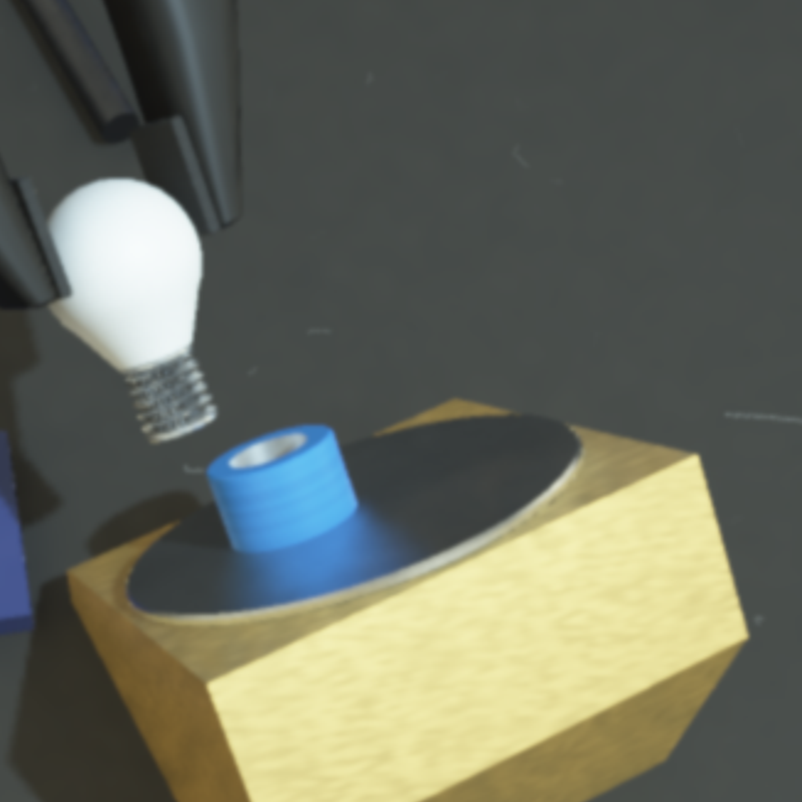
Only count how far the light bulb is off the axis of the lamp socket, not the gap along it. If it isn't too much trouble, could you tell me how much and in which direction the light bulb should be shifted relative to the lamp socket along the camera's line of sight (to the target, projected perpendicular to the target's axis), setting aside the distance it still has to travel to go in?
9.8 mm away from the camera
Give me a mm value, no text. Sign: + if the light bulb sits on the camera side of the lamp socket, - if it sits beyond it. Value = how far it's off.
9.8
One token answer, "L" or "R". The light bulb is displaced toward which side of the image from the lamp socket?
L
